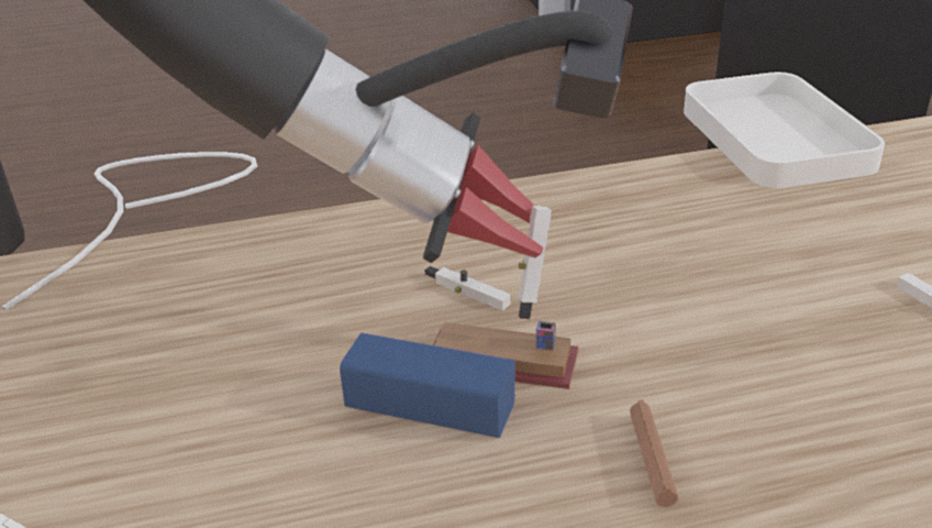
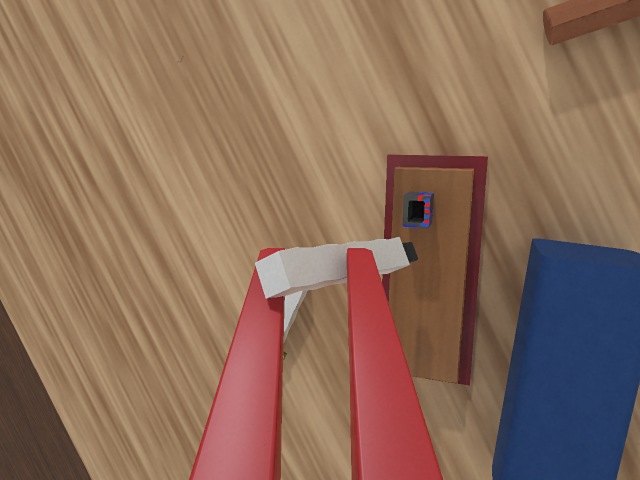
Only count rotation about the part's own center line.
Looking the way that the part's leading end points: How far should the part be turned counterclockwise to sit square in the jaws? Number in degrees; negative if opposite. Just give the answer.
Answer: -23.3
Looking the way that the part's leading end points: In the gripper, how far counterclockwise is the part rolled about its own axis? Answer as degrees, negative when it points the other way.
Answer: 23.3
